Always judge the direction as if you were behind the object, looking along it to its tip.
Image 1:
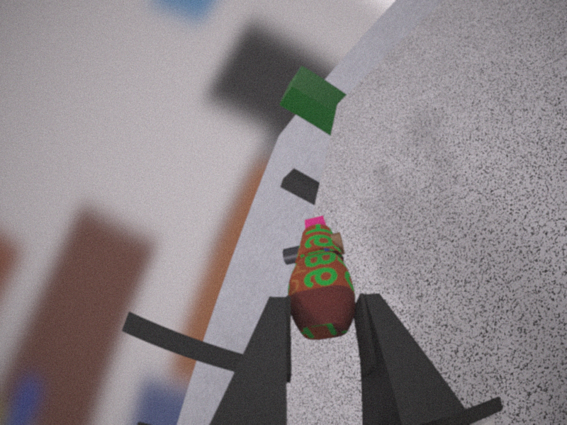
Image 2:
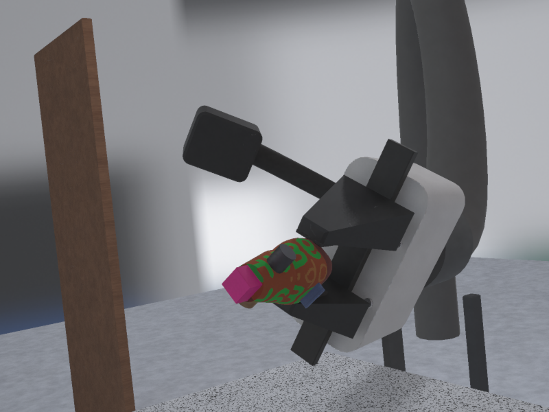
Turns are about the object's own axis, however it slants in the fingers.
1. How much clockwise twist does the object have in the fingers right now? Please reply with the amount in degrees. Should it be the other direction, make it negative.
-19.9
